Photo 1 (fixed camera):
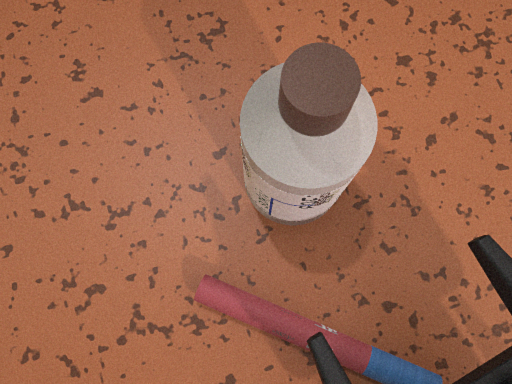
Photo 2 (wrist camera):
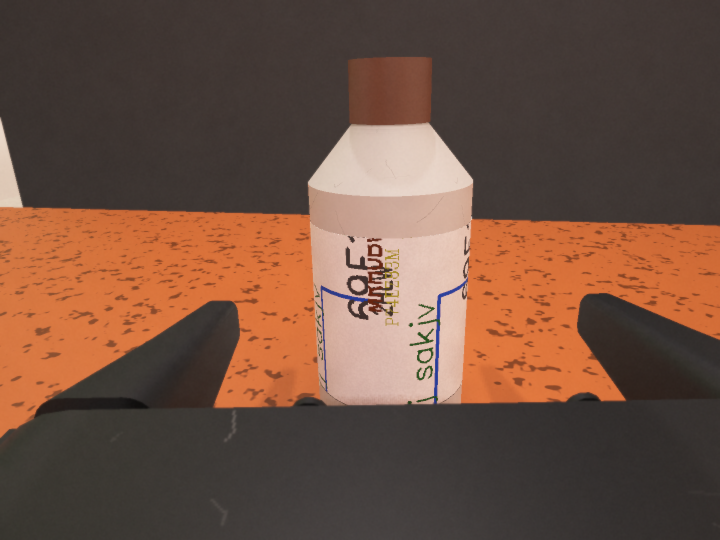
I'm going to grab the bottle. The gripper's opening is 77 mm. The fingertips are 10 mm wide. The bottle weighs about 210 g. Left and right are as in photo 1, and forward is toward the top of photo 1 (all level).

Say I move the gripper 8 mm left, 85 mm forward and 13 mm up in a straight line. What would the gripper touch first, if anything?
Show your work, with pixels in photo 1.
Path of the gripper's tip: (397, 286) to (375, 90)
Height above the table: 76 mm to 89 mm
After 60 mm, a finger hits the bottle at (307, 190).
Answer: The bottle
